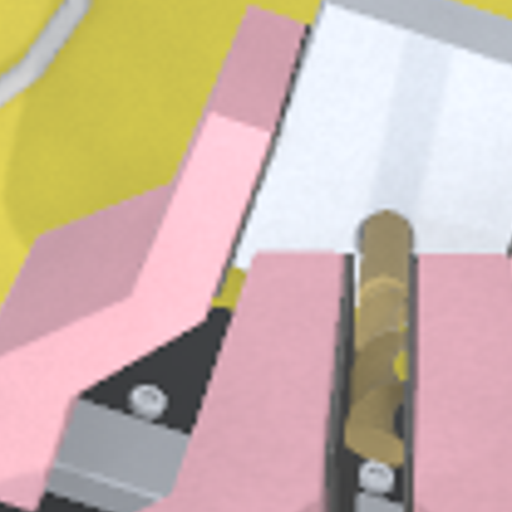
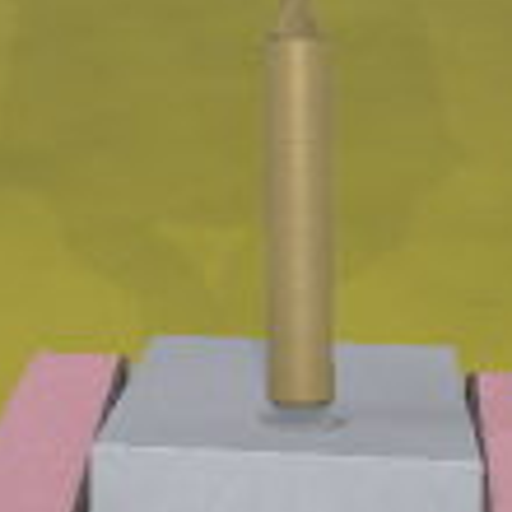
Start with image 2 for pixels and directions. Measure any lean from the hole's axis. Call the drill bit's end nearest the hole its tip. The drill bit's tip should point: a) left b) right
a
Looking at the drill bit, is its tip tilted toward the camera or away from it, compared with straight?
toward
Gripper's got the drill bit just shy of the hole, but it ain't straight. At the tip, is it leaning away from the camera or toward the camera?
Toward
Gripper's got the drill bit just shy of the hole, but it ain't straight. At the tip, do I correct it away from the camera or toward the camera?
Away
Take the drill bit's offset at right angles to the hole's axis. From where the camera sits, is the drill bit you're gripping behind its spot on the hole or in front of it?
Behind
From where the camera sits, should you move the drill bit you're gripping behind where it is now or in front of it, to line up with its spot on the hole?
In front
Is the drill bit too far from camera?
Yes
